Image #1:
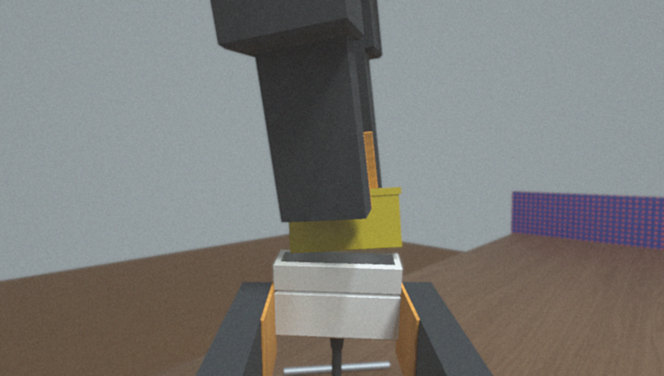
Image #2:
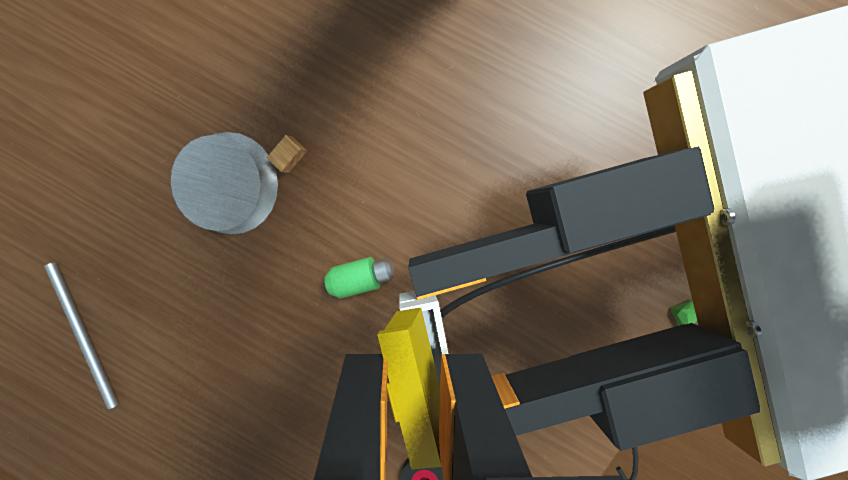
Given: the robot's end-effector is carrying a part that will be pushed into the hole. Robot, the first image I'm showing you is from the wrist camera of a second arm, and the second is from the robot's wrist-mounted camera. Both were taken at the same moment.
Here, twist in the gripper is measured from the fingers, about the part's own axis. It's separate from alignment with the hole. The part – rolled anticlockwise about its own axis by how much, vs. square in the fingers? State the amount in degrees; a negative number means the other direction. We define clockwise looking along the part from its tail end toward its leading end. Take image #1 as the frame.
14

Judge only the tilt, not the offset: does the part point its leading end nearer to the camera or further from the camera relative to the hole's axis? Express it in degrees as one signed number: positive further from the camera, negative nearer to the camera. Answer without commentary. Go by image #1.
-14

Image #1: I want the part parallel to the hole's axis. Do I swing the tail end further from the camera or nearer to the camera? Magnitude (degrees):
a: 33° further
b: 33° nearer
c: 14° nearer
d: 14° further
c

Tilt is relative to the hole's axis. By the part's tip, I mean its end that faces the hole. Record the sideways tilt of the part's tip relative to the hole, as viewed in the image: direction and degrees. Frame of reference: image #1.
Right, 4°

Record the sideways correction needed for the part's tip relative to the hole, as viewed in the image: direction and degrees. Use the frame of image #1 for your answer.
Left, 4°

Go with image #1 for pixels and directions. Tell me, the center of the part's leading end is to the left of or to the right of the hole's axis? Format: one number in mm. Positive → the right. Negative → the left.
2

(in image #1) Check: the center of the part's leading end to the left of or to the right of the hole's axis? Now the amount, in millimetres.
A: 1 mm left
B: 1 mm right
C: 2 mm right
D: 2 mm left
C

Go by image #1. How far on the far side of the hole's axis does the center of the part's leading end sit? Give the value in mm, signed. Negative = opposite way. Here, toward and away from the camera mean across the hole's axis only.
2

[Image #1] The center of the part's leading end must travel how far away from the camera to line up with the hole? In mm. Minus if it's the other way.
-2

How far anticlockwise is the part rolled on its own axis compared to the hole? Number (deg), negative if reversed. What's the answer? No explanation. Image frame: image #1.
1

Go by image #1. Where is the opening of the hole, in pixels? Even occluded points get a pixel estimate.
(338, 258)

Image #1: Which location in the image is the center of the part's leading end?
(345, 248)

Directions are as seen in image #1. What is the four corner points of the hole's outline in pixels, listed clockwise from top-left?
(285, 251), (392, 254), (395, 265), (280, 261)

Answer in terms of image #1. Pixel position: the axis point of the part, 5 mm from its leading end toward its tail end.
(344, 232)

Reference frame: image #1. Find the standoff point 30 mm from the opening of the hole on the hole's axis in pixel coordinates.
(339, 156)

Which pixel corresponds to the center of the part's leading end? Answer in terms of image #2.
(422, 366)

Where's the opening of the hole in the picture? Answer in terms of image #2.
(431, 370)

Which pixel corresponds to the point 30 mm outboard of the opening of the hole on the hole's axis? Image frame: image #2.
(443, 421)

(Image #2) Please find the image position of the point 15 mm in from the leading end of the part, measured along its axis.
(411, 396)

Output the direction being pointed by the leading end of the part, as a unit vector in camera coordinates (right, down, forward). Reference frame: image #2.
[0.17, -0.19, 0.97]

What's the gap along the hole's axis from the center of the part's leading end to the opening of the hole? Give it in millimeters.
2 mm

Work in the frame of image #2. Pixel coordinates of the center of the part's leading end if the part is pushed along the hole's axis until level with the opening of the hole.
(422, 363)

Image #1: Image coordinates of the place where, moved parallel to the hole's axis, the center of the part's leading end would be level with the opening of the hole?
(345, 255)

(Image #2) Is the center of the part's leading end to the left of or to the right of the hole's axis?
left

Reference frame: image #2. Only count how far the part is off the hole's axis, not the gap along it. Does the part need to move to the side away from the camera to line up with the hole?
Yes

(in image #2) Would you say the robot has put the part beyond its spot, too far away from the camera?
No
